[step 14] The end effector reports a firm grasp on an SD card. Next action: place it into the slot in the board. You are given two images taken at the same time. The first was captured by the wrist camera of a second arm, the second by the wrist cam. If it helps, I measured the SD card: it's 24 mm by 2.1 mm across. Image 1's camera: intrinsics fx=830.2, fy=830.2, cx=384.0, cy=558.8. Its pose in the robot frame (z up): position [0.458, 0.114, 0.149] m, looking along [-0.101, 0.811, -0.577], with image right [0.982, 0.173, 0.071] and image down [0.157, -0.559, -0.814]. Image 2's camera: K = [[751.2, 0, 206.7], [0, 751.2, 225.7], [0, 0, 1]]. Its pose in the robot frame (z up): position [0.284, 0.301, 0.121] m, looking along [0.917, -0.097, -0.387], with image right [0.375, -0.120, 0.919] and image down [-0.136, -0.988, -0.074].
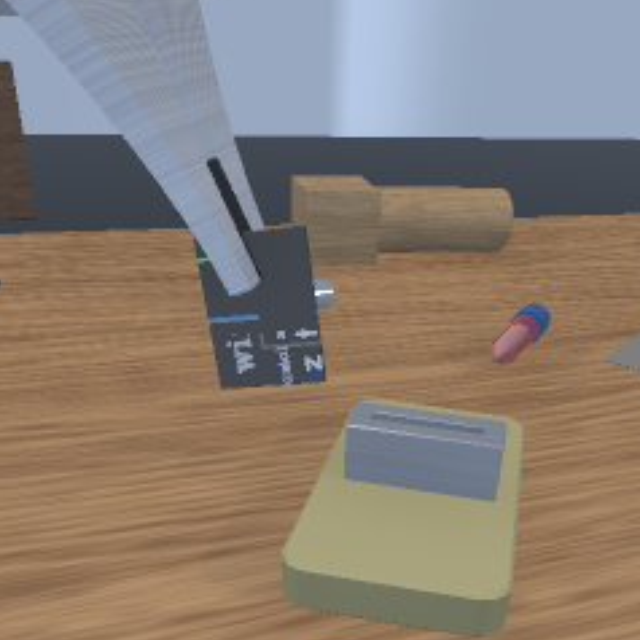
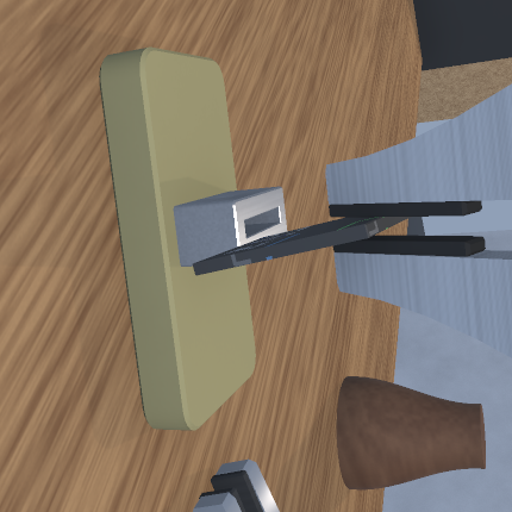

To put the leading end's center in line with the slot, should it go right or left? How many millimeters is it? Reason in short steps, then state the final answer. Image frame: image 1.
Leading end at (273, 385), slot at (428, 422)
Gap along the axis ≈ 4.8 mm
Pushed straight in, it lands at (273, 404)
Its miss has a component of 155.4 px left
Scale that way ≈ 4.45 px/mm
Offset = 155.4 / 4.45 = 34.9 mm
Answer: 34.9 mm right
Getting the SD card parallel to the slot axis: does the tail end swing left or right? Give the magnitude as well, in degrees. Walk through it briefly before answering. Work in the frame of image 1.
Leading end at (273, 385)
30 mm back along its center line: (250, 241)
If it were straight, that would be at (272, 246)
The difference has a component of 25.1 px left
At about 4.91 px/mm, that's 25.1 / 4.91 = 5.1 mm
Its tail end leans asin(5.1 / 30) = 10° that way, so its leading end points right
Answer: 10 degrees right
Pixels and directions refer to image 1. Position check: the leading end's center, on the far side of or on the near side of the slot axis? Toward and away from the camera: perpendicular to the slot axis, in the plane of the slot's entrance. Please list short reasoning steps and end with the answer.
Image 1: leading end at (273, 385), slot at (428, 422)
Image 2: leading end at (230, 255), slot at (264, 221)
Let g be the gap along the axis, d the offset away from image 1's camera, and s the offset to the right in image 1
s ≈ -34.9 mm
In image 1 it looks 4.7 mm out along the axis: 0.9 g + 0.43 d + 0.04 s = 4.7
In image 2 it looks 5.6 mm across the axis (down is positive): -0.96 d - 0.29 s = 5.6
Solving: g = 4.5 mm, d = 4.7 mm
Answer: Far side
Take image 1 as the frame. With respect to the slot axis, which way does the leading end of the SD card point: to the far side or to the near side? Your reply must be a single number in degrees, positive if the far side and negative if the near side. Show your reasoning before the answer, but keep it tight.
If it were straight, the SD card would be seen about 66° from end-on
It's seen about 79° from end-on
Its tail end leans 79 - 66 = 13° to the far side, so its leading end points to the near side
Answer: -13
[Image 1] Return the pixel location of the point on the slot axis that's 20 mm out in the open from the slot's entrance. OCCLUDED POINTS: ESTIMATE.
(437, 336)
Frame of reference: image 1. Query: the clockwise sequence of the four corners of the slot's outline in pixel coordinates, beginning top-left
(373, 411), (485, 427), (484, 434), (370, 418)
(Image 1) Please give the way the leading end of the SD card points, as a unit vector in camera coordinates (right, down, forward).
[0.10, 0.91, 0.40]
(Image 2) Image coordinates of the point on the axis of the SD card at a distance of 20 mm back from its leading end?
(328, 232)
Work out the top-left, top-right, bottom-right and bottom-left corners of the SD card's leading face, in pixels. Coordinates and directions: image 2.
(191, 264), (261, 237), (264, 247), (194, 276)
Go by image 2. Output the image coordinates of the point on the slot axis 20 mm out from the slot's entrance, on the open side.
(352, 214)
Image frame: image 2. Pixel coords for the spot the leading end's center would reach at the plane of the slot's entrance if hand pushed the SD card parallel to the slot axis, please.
(206, 256)
